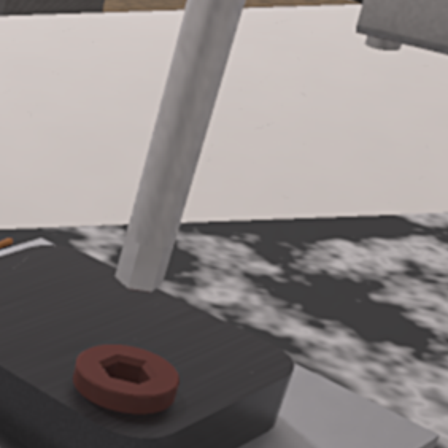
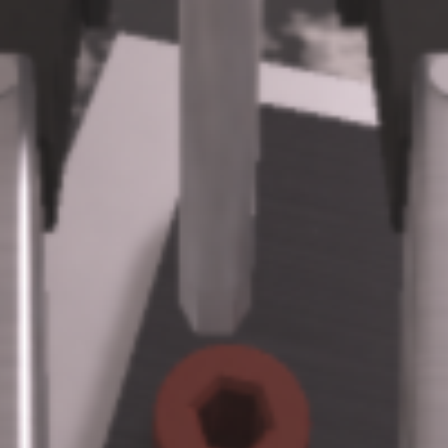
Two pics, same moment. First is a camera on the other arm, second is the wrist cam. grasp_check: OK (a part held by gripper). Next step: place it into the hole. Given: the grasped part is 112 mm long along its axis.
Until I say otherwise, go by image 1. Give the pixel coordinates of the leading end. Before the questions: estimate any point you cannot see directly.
[138, 282]
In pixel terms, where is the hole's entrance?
[128, 368]
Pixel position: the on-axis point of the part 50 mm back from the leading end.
[209, 25]
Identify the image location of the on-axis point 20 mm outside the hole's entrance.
[149, 282]
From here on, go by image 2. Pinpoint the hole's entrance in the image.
[232, 416]
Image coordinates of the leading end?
[215, 307]
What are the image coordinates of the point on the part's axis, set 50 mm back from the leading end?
[220, 31]
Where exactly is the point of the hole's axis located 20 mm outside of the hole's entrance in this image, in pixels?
[240, 319]
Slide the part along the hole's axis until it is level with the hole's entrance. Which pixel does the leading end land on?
[207, 407]
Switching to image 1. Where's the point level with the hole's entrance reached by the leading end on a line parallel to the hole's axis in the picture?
[116, 372]
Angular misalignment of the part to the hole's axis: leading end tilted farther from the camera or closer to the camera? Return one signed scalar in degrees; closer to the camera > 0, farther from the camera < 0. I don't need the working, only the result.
-3
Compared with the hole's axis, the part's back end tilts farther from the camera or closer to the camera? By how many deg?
Closer, 3°
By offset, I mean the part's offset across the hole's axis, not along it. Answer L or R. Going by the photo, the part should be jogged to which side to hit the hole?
R
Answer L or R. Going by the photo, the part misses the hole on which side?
L
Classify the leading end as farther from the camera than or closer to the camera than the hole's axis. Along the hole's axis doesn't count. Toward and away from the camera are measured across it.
Closer
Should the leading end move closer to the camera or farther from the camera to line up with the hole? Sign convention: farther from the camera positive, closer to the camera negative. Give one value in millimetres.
3
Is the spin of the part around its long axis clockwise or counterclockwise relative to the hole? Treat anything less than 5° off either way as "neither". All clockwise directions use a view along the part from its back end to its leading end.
Counterclockwise
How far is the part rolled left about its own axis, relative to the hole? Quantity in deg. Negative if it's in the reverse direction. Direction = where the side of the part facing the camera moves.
-12
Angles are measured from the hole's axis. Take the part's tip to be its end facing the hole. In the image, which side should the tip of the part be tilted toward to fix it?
Right
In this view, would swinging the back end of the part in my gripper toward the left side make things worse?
No
